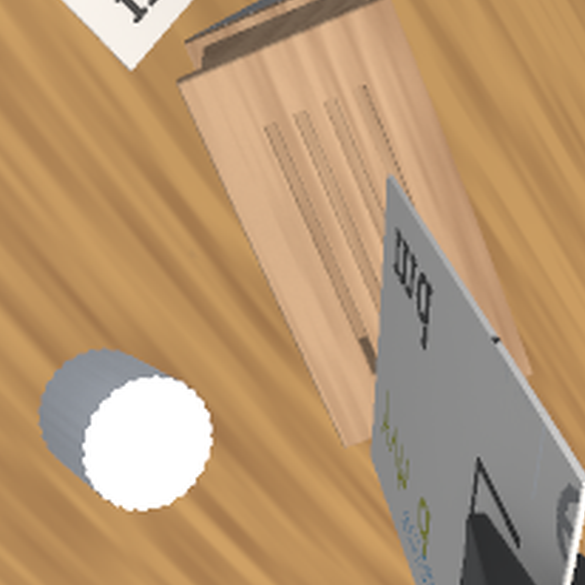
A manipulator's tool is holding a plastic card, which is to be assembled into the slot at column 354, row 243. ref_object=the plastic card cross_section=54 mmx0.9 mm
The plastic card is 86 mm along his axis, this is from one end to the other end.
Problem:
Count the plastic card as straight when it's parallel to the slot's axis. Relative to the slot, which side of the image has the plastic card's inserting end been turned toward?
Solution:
Left
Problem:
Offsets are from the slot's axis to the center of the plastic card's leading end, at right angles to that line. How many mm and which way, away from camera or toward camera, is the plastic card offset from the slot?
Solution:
5.6 mm away from the camera.
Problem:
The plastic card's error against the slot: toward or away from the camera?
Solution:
Away
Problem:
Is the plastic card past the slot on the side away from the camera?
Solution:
Yes
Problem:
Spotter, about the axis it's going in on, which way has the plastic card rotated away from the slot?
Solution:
Clockwise
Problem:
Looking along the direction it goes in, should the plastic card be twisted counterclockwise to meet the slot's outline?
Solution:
Yes.
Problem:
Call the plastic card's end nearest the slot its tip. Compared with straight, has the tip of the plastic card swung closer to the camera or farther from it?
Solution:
closer
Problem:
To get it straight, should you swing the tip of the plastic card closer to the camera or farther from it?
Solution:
farther
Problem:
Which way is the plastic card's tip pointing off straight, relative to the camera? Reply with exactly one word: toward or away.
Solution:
toward
